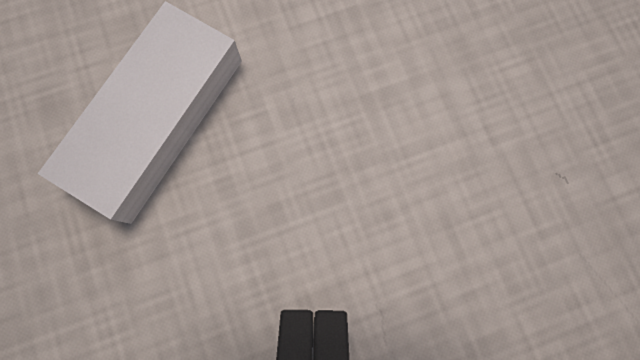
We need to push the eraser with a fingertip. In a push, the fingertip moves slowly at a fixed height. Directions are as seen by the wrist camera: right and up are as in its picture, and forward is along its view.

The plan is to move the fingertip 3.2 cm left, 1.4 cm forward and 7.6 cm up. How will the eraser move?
It slides, and turns counterclockwise by about 30° (seen from above).

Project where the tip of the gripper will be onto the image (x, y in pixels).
(198, 43)

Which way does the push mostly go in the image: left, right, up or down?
up

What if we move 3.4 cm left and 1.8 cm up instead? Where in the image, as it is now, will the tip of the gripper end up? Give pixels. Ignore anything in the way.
(175, 260)

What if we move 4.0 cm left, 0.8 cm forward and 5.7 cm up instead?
(162, 106)
